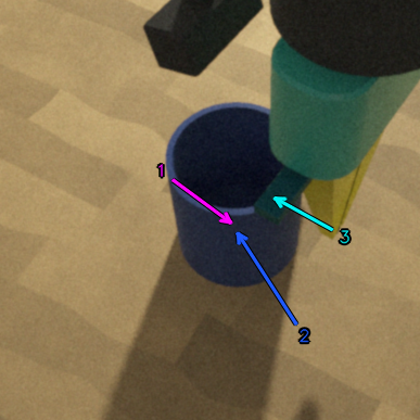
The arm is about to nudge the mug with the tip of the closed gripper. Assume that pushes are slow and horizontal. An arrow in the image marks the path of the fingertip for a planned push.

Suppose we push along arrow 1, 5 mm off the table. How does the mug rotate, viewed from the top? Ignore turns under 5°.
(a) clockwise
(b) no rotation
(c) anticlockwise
c
